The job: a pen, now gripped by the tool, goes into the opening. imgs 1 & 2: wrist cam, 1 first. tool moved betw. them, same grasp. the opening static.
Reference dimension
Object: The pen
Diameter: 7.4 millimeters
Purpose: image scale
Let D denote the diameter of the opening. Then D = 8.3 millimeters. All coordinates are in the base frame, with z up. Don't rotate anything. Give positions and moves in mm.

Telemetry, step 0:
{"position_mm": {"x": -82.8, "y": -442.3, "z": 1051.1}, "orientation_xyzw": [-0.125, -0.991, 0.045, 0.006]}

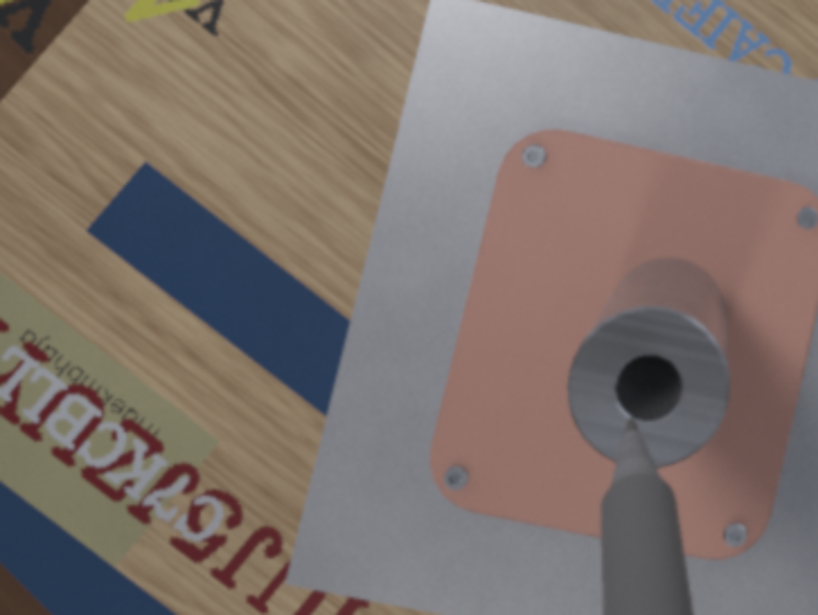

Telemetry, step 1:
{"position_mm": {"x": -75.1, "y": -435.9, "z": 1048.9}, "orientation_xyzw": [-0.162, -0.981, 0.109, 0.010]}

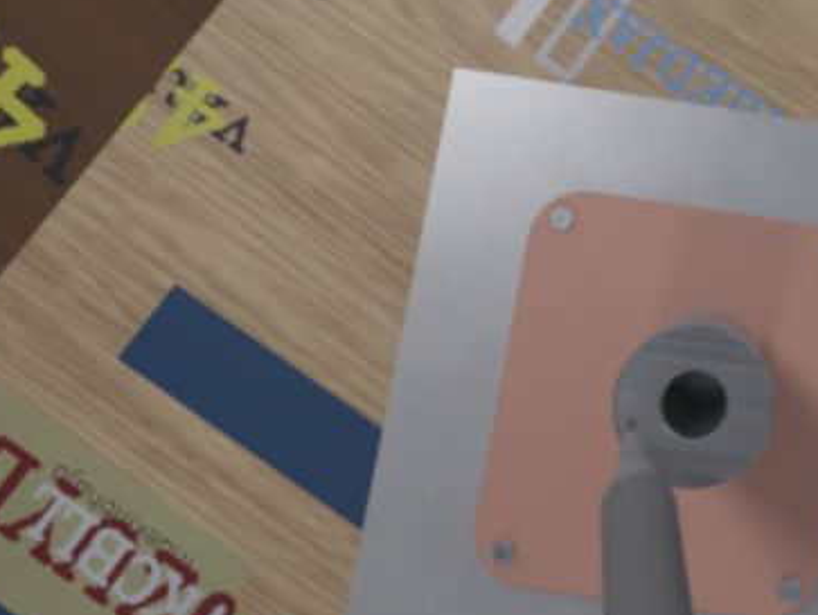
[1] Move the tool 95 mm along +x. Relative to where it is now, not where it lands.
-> {"x": 95.0, "y": 0.0, "z": 0.0}
